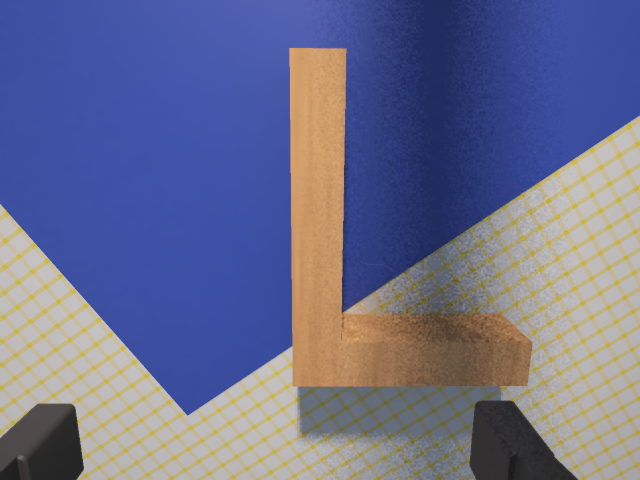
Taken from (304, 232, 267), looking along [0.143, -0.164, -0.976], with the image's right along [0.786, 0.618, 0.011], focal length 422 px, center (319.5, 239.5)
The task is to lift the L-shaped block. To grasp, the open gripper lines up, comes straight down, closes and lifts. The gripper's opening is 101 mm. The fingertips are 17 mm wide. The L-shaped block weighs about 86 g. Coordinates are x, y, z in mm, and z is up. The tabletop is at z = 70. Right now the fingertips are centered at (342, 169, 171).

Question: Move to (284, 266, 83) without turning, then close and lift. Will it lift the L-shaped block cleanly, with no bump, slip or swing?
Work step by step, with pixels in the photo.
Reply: Open fingertips: (200, 47) and (449, 47)
Their height above the table: 13 mm
Way in: clear.
The fingers overlap it by 19 mm from their tips.
Width at the pads: 20 mm
Once gripped, the pads press on it head-on.
Weight: about 86 g
Center of mass: (359, 272), 91 mm horizontally from the middle of where it's gripped
The pads can hold that.
Answer: Yes.
